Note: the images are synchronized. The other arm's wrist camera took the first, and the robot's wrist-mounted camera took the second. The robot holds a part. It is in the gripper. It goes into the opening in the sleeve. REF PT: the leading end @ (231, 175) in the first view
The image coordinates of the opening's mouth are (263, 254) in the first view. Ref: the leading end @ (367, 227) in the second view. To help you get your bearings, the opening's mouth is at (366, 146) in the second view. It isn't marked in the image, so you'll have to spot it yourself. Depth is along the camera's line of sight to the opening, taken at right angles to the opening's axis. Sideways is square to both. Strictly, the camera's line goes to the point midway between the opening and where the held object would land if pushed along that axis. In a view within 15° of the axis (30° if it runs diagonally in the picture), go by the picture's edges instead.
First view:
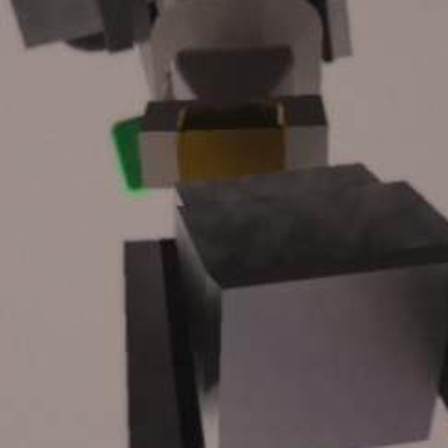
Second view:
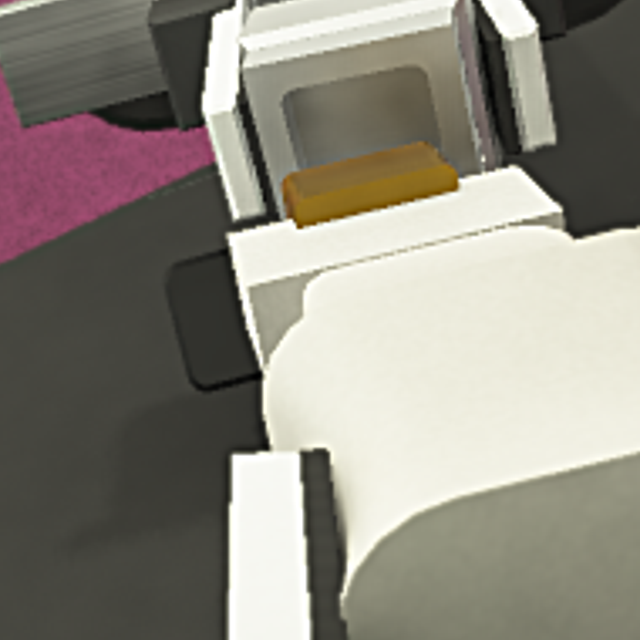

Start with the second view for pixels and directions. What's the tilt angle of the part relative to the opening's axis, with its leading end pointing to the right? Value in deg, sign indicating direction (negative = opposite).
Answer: -16
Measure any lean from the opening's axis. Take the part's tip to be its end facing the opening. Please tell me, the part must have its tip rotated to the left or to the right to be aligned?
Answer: To the right.
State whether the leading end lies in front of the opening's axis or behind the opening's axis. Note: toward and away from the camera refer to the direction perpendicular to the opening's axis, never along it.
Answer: Behind
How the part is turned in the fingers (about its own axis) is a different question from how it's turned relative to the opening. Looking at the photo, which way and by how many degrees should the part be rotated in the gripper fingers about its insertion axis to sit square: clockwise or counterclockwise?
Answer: clockwise, 8°
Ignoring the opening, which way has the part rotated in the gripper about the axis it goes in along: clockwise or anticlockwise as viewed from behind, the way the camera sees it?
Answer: anticlockwise
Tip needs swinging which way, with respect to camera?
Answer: Toward the camera.
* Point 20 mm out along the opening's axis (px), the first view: (223, 188)
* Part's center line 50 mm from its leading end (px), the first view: (235, 70)
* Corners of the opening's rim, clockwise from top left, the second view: (278, 92), (425, 61), (453, 200), (312, 225)
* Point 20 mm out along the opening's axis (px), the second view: (352, 212)
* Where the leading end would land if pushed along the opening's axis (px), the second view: (379, 160)
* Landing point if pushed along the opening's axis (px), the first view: (272, 241)
